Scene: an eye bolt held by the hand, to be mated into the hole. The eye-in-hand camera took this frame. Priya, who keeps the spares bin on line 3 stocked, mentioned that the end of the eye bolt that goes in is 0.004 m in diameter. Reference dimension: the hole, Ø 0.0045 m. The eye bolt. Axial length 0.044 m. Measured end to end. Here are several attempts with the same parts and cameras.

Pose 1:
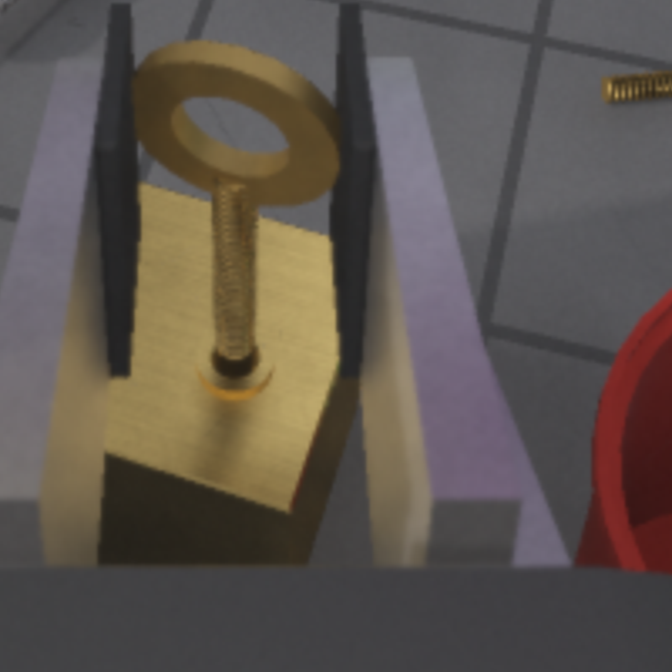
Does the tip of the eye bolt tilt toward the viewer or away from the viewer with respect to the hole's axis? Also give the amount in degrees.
0.0 degrees

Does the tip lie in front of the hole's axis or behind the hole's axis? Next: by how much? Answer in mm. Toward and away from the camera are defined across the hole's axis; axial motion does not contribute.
0.0 mm

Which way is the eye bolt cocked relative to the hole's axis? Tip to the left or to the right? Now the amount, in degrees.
0.0 degrees
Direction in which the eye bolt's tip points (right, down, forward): [0.00, 0.64, 0.77]

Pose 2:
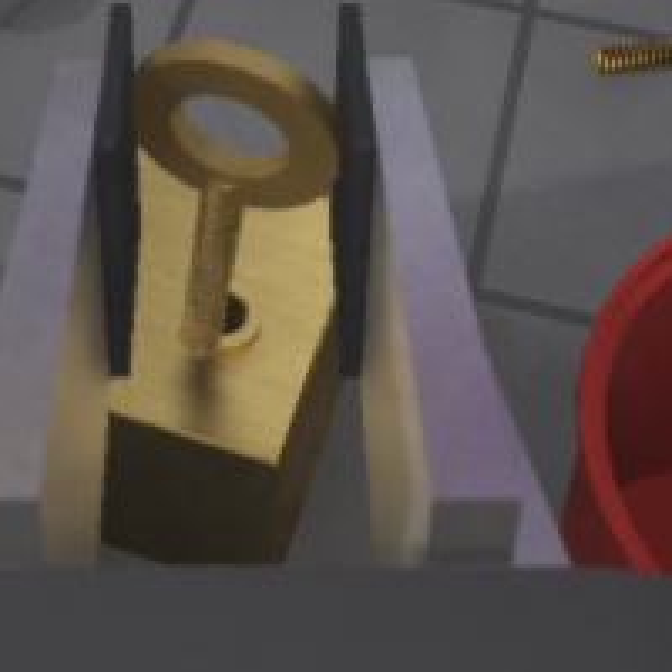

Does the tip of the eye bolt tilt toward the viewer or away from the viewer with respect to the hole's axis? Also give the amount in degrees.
Away, 0.2 degrees

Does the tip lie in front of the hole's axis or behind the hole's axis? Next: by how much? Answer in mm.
In front, 3.7 mm

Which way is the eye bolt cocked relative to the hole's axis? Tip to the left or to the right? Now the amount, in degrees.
Left, 5.5 degrees
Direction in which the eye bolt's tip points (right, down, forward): [-0.10, 0.63, 0.77]

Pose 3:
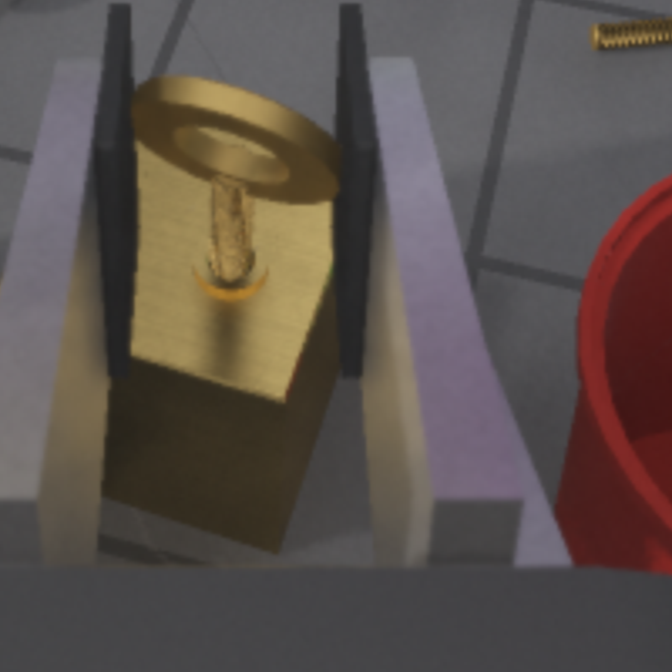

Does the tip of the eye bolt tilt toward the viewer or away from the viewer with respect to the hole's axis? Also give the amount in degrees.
Away, 17.2 degrees

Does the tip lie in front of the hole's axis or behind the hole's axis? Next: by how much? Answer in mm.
In front, 1.0 mm

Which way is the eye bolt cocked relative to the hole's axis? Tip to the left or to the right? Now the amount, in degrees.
Left, 0.8 degrees
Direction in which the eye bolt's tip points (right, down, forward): [-0.02, 0.41, 0.91]

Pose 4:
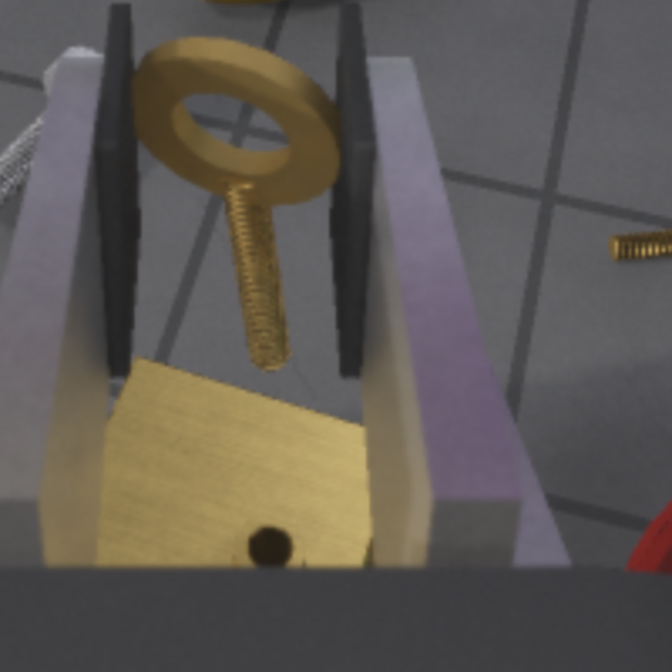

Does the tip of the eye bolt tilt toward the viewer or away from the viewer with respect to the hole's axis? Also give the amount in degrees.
Toward, 0.8 degrees

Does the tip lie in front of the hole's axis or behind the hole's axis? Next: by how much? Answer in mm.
Behind, 8.4 mm

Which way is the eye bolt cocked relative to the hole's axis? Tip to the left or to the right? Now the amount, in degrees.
Right, 5.5 degrees
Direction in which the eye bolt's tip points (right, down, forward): [0.09, 0.67, 0.74]

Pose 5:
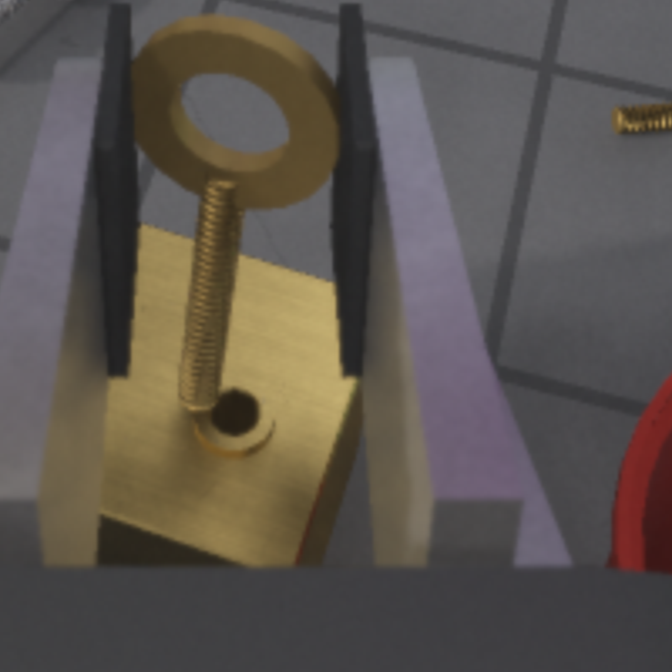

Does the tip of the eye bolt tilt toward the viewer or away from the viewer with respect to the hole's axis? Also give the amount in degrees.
Toward, 11.9 degrees

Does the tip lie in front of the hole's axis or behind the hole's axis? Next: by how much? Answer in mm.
Behind, 1.3 mm

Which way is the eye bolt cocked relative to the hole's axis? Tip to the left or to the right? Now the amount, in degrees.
Left, 4.4 degrees
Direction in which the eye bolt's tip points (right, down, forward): [-0.09, 0.78, 0.62]

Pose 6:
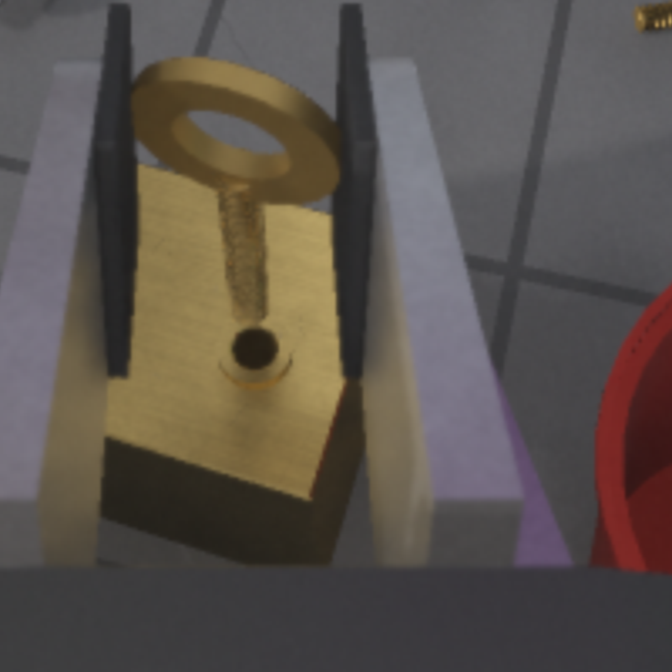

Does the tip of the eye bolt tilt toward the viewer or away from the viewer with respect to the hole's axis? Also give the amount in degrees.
Away, 0.4 degrees

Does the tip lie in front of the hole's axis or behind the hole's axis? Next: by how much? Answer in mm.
Behind, 1.3 mm

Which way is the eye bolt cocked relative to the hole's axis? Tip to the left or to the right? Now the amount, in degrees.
Left, 2.2 degrees
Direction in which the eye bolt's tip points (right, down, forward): [0.04, 0.54, 0.84]

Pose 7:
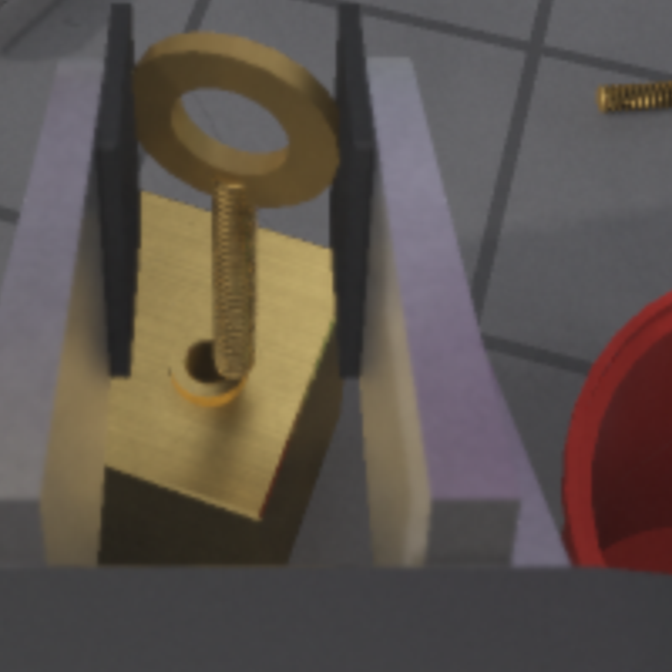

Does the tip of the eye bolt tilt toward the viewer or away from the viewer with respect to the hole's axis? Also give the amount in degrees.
Toward, 4.0 degrees

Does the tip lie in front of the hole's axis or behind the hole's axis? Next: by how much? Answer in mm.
In front, 1.4 mm

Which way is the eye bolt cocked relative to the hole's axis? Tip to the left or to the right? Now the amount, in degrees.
Left, 0.1 degrees
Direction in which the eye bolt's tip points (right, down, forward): [0.00, 0.69, 0.72]
